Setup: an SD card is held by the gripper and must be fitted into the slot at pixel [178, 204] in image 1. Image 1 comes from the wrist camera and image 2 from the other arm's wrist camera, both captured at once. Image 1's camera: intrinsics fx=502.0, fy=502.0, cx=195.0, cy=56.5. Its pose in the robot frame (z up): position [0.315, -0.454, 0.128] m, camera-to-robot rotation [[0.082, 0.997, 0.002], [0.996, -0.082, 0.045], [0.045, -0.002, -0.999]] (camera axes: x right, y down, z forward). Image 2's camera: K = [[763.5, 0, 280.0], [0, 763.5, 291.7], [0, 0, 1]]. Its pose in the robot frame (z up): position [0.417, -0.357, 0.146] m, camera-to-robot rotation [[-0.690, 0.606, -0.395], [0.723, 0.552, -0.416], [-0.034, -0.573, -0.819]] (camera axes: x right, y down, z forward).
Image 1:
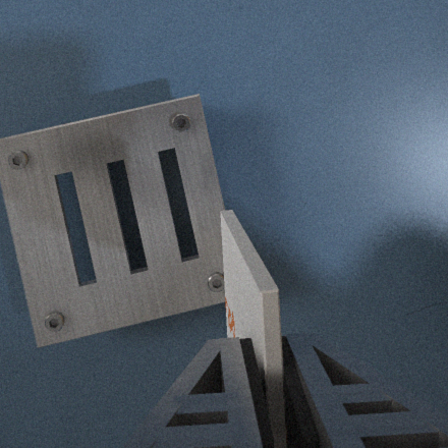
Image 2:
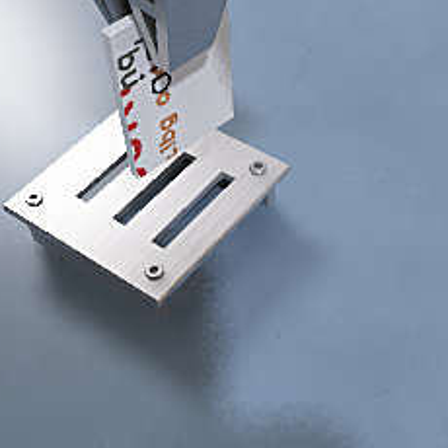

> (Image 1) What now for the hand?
Swing the SD card's tail end 3° to the left, pivoting on its leading end. Roll it 9° anticlockwise, as seen from its tail end. Shift the SD card 8 mm to the left and 6 mm toward the viewer. Then slide it straight in.
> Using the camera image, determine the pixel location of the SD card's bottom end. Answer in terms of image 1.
(230, 280)
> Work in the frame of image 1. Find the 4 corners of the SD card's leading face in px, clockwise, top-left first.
(220, 210), (232, 209), (240, 349), (228, 351)
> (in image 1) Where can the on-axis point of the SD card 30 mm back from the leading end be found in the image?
(271, 390)
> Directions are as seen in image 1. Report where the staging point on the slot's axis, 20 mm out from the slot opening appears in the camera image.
(179, 235)
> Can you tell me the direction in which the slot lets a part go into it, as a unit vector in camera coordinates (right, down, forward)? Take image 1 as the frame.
[-0.04, 0.00, 1.00]
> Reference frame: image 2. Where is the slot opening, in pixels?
(194, 208)
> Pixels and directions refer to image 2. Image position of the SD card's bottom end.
(184, 145)
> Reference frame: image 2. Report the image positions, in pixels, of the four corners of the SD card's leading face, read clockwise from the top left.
(131, 174), (226, 112), (233, 117), (138, 180)
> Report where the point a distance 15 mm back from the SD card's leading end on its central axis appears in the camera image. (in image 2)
(176, 83)
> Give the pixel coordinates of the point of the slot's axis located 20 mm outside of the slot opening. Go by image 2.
(182, 145)
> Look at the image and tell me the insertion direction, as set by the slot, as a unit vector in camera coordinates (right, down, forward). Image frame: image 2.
[0.03, 0.57, 0.82]
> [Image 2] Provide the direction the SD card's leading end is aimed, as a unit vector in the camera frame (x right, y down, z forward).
[-0.01, 0.56, 0.83]
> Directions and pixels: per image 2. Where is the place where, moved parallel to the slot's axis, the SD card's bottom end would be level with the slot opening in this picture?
(201, 240)
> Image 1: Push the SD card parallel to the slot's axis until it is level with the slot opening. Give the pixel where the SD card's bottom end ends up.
(215, 223)
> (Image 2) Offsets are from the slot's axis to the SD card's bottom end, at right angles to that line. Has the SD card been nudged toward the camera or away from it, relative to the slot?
Toward it
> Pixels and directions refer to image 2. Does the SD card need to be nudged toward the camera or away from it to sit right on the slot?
Away from it
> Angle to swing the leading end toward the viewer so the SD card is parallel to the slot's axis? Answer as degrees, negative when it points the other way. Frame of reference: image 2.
1
